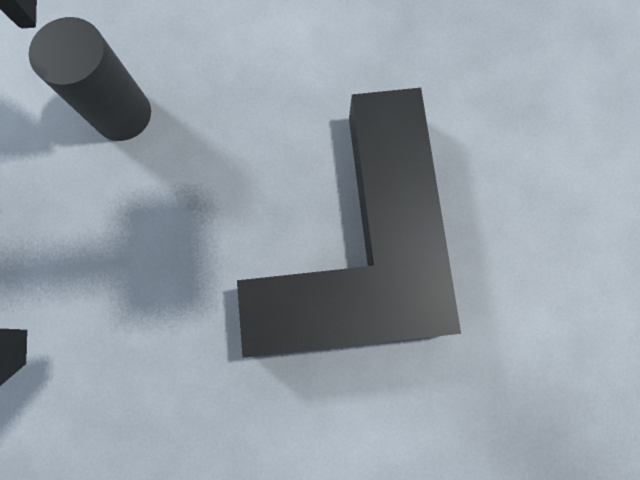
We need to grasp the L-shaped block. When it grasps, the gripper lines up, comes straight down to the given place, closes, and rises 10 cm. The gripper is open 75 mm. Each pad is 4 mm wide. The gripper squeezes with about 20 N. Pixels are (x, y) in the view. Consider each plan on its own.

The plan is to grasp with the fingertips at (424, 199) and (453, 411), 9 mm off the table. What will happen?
A finger hits the L-shaped block on the way in.

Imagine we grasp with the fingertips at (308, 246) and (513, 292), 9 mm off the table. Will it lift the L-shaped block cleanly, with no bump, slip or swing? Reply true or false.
true

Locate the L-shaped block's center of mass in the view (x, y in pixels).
(369, 247)
